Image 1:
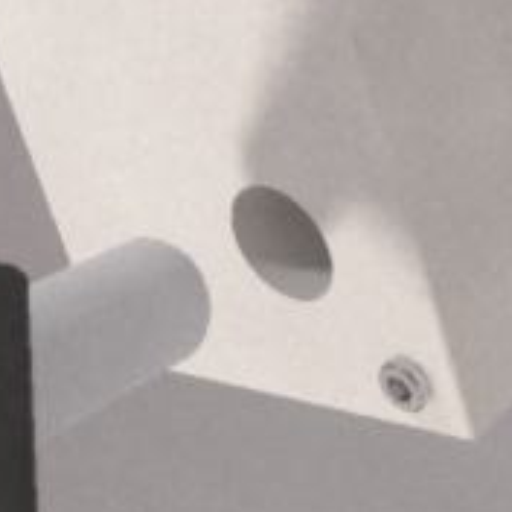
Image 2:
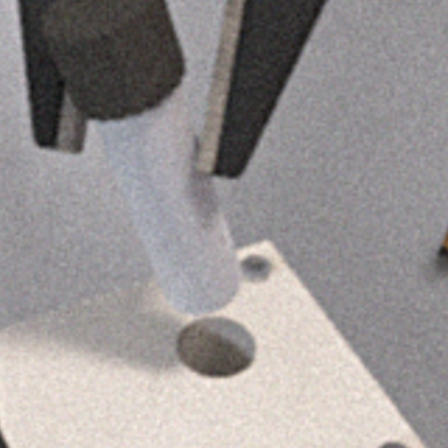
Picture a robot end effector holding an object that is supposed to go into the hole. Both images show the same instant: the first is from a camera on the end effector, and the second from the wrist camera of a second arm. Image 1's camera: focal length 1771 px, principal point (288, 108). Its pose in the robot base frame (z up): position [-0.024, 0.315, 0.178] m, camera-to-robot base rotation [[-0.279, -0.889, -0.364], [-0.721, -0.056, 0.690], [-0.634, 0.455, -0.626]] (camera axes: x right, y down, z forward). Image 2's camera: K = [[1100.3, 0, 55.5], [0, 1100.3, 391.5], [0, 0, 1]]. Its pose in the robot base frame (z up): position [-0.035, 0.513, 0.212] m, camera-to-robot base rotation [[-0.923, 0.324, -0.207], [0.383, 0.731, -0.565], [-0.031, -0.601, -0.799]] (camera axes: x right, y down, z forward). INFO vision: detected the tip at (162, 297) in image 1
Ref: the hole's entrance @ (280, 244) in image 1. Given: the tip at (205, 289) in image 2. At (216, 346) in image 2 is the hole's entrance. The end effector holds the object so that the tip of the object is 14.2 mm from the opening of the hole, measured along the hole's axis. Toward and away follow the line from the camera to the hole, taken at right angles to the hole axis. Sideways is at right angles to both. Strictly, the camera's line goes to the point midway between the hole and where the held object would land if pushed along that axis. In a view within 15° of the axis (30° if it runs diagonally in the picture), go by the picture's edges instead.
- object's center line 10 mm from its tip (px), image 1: (89, 334)
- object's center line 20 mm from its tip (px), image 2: (164, 177)
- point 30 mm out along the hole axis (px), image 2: (236, 197)
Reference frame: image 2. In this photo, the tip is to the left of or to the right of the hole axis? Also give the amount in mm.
left, 2 mm
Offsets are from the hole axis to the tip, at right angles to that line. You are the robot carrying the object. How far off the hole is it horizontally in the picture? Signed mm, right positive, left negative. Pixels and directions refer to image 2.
-2 mm
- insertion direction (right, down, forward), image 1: [0.63, -0.46, 0.63]
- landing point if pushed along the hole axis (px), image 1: (269, 214)
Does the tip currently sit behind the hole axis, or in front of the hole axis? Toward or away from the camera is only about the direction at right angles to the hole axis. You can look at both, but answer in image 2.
in front
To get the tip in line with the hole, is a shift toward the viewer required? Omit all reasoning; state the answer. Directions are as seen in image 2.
no
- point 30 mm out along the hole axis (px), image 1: (41, 434)
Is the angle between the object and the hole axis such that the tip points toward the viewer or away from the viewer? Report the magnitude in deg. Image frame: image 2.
toward, 2 degrees
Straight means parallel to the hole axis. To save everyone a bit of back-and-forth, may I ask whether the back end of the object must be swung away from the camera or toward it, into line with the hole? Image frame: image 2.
Toward
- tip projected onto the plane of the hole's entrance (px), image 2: (198, 354)
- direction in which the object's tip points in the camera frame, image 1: [0.52, -0.21, 0.83]
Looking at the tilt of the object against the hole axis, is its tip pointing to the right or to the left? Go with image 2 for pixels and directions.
right
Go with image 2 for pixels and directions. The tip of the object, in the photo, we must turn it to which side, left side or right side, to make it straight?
left
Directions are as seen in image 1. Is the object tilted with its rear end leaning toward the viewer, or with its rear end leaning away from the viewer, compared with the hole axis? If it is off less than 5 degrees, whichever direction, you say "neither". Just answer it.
toward
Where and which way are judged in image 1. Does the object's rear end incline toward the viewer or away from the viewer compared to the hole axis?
toward
